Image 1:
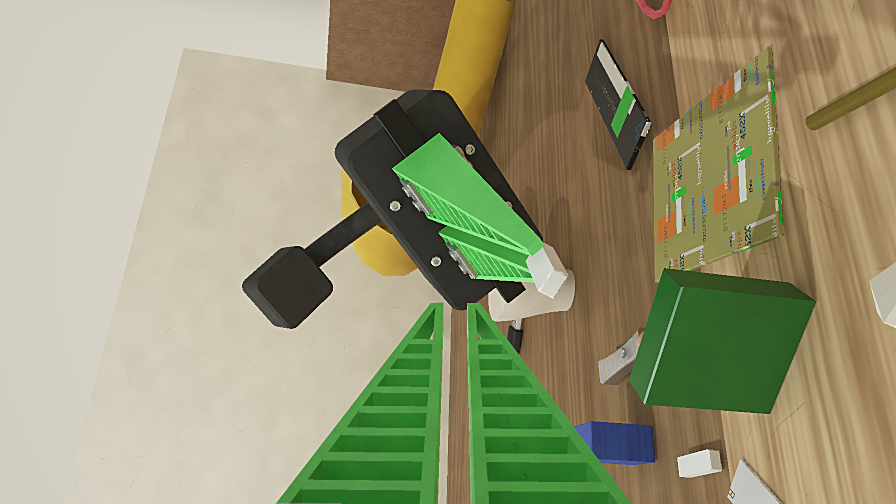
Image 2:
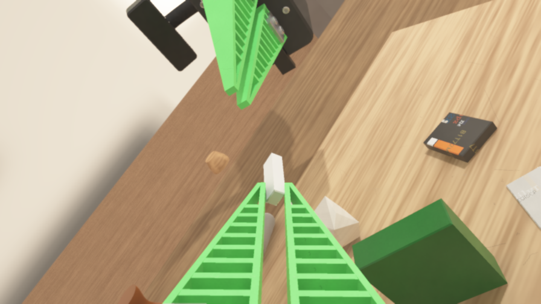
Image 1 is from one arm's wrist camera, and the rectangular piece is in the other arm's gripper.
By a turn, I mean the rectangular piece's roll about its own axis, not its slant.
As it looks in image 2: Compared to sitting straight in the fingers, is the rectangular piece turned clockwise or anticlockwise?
Clockwise
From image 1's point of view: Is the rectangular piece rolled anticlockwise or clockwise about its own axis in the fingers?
Anticlockwise
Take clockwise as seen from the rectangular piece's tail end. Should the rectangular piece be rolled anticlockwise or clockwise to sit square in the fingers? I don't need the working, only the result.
Anticlockwise
